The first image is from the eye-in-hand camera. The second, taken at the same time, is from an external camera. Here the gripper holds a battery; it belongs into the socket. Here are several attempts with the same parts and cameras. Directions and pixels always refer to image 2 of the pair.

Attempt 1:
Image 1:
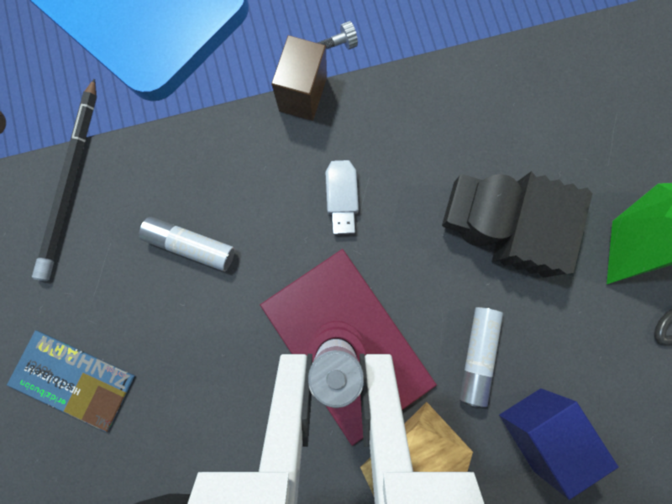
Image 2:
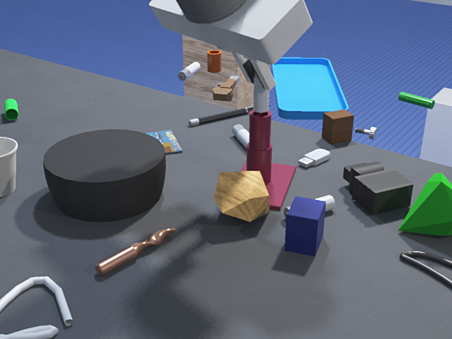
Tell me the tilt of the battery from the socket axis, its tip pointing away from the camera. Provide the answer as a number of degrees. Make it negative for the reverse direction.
0
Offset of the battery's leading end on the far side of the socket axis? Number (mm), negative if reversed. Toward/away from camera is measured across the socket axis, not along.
0
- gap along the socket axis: 3 mm

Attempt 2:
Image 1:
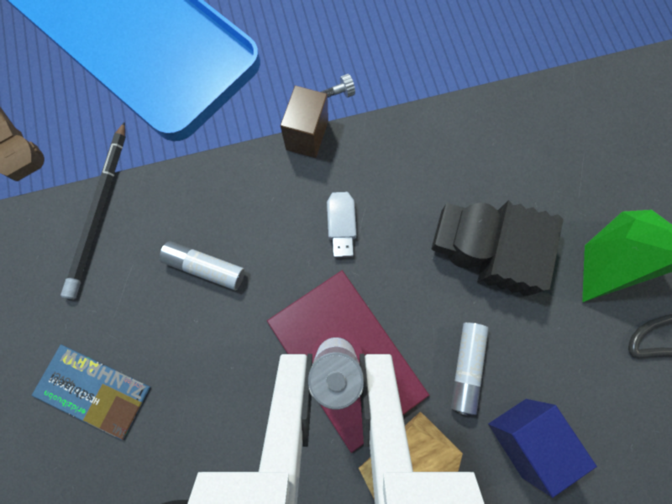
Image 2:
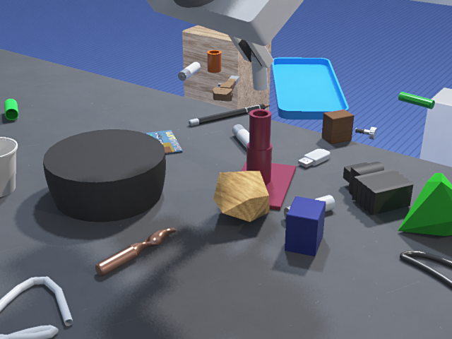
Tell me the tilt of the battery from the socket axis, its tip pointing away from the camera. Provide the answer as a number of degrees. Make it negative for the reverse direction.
5
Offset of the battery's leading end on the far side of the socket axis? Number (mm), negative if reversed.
0
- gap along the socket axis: 27 mm

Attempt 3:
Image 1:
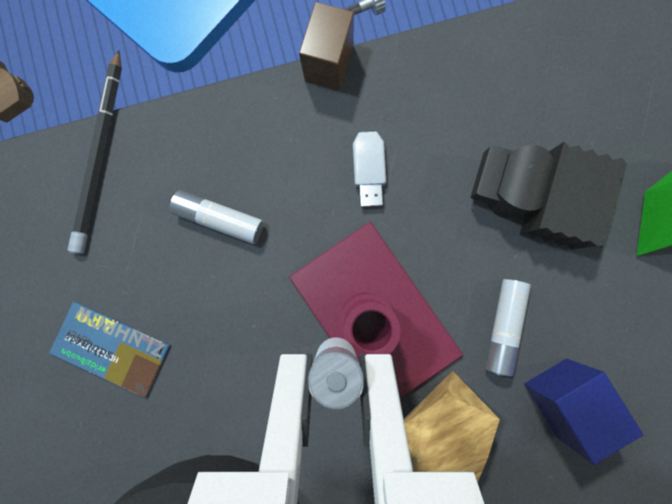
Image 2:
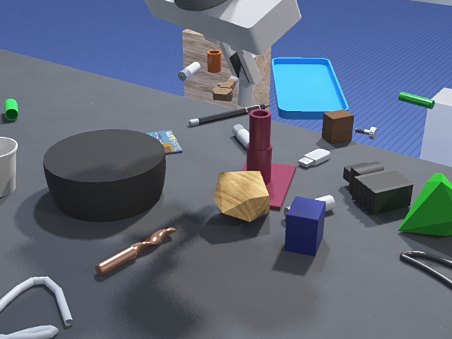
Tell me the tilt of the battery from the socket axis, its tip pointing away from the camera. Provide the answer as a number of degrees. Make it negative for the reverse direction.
-1
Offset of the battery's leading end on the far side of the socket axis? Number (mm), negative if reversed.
4
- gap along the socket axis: 7 mm

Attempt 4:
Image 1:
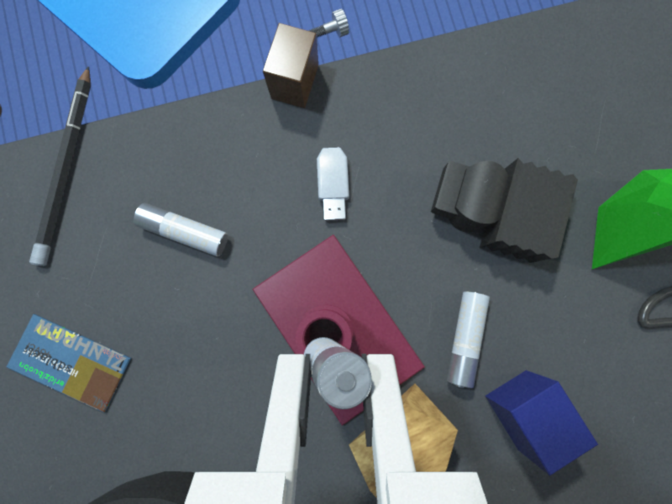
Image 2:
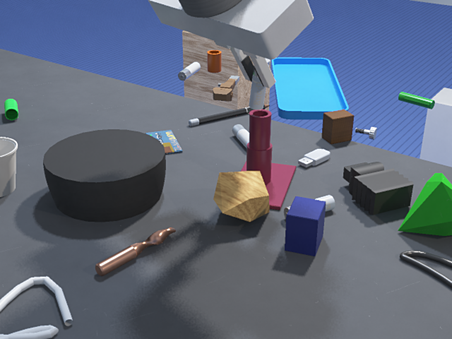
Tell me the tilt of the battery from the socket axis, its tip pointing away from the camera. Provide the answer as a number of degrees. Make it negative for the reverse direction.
6
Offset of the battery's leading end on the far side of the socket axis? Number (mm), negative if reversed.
-4
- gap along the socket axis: 9 mm

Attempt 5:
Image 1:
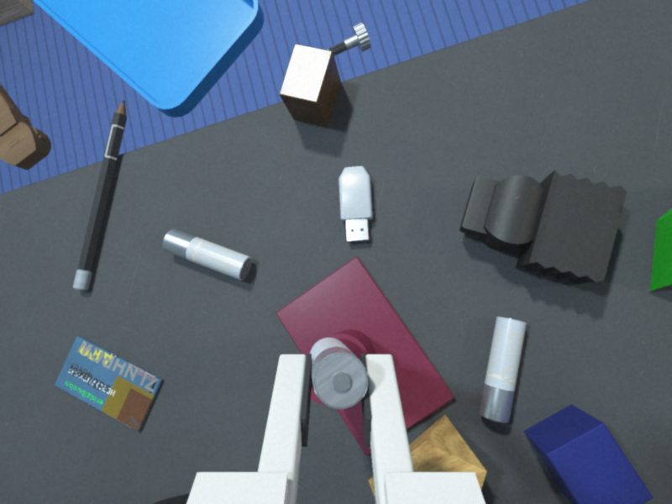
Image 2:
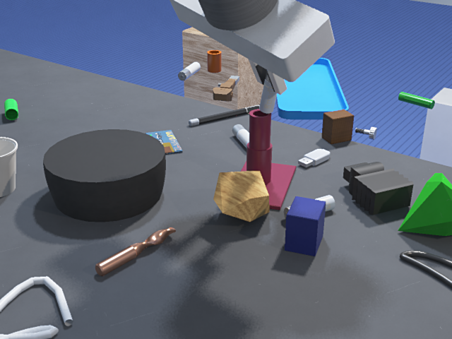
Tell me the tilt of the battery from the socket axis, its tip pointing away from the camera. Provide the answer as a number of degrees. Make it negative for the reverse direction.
10
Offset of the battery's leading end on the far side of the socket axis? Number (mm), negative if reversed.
4
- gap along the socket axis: 2 mm

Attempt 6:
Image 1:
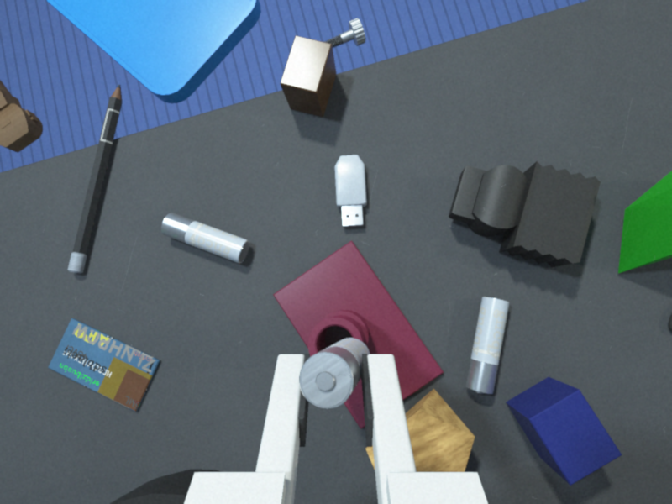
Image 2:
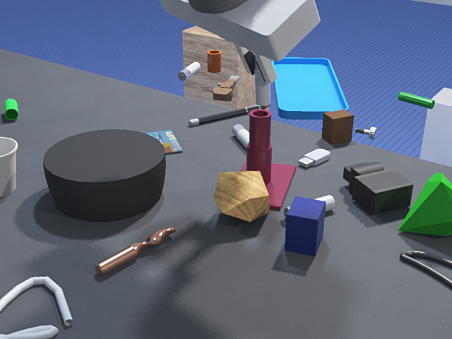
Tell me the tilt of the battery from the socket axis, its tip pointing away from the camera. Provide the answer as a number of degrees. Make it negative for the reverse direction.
-3
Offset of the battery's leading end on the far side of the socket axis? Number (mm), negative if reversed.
-7
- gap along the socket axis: 13 mm
